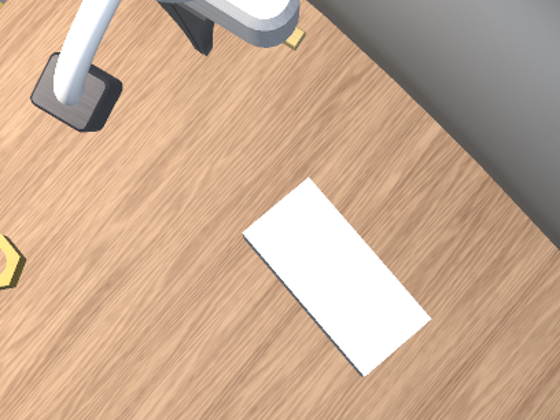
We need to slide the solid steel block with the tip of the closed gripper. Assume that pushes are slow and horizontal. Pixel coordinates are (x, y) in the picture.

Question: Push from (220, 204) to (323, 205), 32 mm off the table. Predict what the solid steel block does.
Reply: It slides, and turns clockwise by about 20° (seen from above).
